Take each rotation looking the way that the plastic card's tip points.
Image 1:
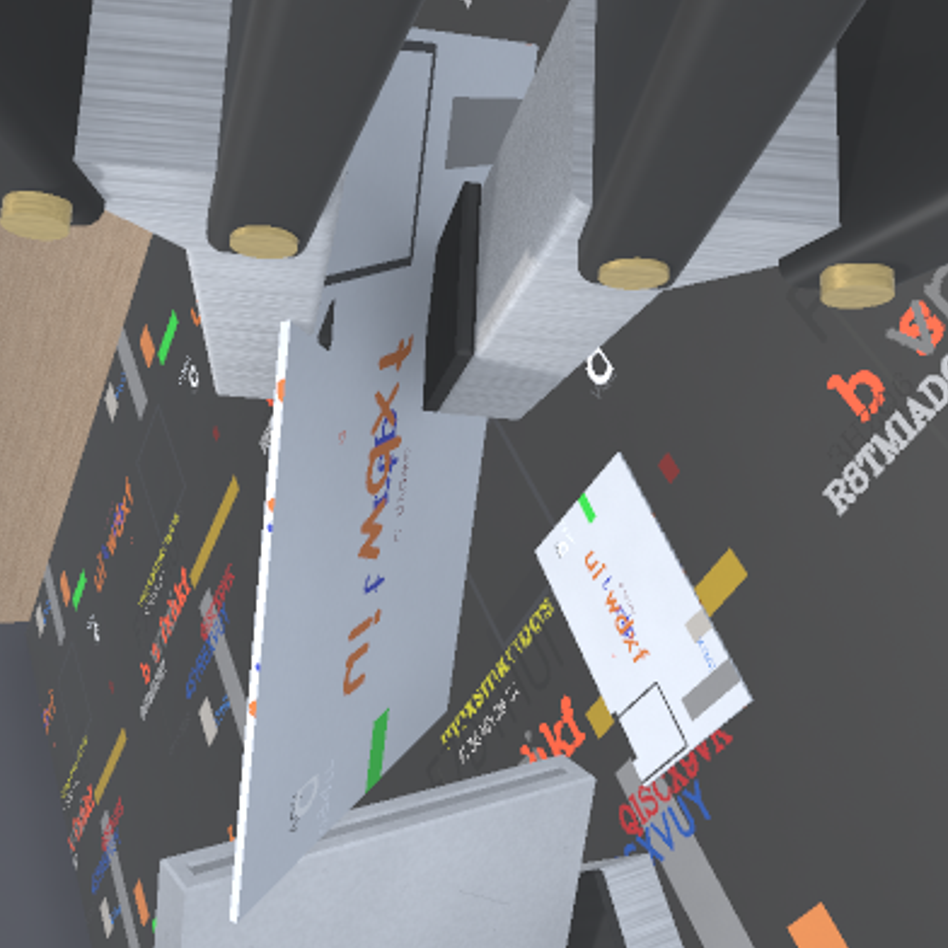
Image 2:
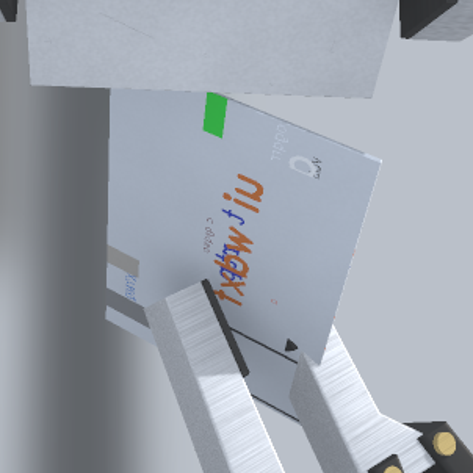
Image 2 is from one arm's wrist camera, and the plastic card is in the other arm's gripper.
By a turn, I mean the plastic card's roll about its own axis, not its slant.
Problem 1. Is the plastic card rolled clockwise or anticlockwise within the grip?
Clockwise
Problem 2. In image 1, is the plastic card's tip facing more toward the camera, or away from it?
Away
